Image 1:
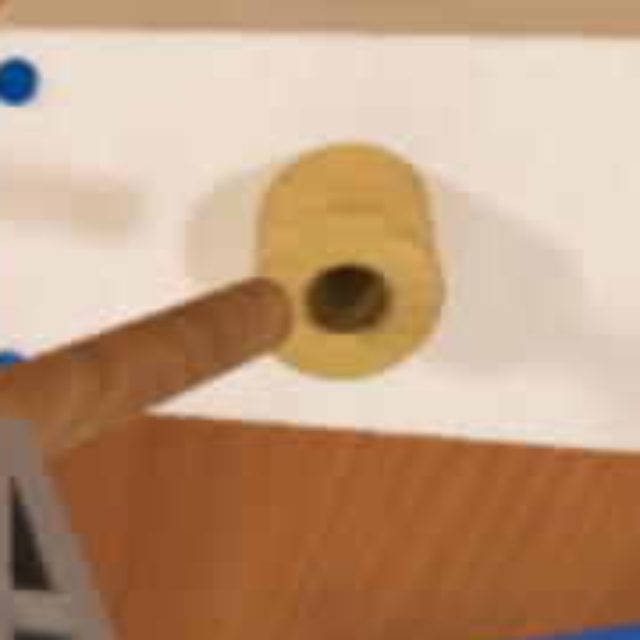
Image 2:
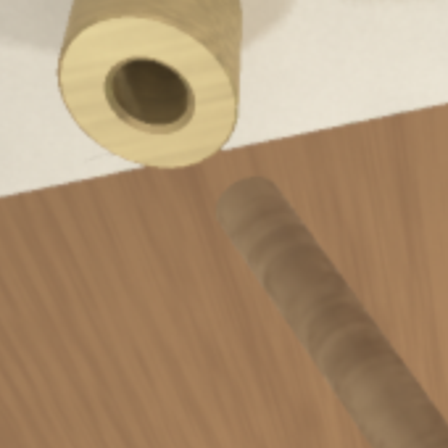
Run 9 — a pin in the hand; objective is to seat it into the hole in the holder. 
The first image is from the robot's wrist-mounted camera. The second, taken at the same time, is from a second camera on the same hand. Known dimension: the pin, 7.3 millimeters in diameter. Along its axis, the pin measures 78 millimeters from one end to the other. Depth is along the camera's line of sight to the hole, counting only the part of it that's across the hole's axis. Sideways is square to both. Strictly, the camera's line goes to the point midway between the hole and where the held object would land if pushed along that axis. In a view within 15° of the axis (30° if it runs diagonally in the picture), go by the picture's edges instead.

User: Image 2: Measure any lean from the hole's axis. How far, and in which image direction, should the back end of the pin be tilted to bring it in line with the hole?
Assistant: 27° to the left
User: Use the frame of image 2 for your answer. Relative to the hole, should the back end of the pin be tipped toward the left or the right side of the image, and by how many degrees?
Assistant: Toward the left side, 27 degrees
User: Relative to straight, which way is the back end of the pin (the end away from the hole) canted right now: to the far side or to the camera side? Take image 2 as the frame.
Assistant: Far side
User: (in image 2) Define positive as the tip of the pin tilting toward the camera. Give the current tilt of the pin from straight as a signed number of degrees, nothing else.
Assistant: 3
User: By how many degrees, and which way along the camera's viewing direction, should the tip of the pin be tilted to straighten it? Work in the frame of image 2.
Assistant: 3° away from the camera
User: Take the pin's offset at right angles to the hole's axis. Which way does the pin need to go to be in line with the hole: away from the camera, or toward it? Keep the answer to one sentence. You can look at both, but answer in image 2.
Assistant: It needs to go toward the camera.
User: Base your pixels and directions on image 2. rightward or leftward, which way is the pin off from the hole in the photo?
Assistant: rightward
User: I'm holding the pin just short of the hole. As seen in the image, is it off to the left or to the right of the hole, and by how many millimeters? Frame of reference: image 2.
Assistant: To the right, 10.4 mm
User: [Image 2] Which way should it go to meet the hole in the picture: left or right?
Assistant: Left
